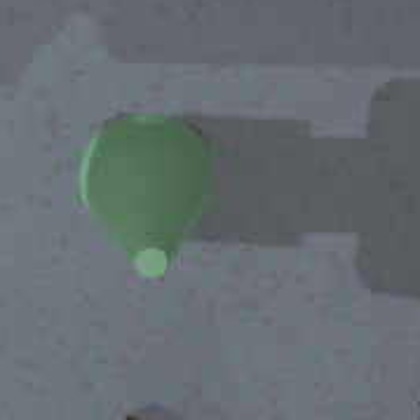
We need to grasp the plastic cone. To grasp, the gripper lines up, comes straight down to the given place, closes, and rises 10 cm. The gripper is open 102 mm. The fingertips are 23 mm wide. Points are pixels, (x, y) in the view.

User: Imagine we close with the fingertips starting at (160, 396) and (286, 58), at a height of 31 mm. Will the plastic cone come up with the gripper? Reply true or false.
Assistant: false
